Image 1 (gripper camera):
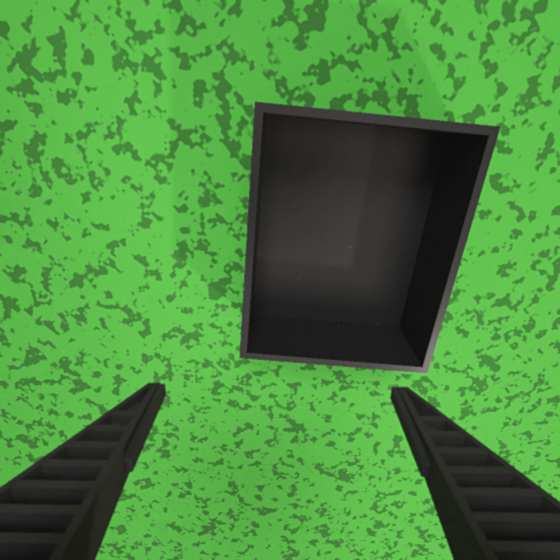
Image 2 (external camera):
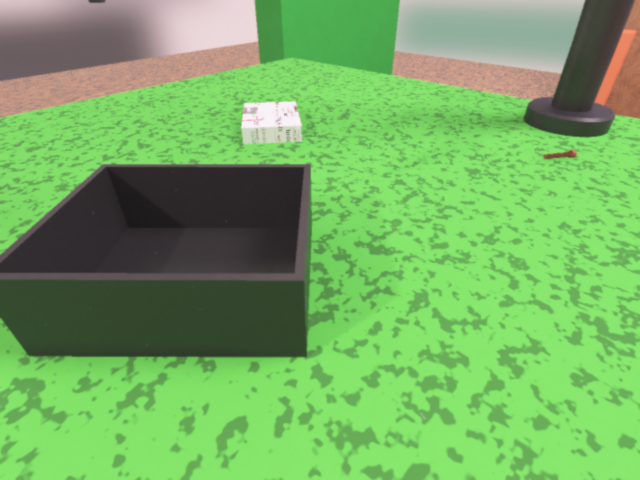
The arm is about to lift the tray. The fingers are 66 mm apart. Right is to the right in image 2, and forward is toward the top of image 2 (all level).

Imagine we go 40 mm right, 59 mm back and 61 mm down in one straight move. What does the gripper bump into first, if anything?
Nothing
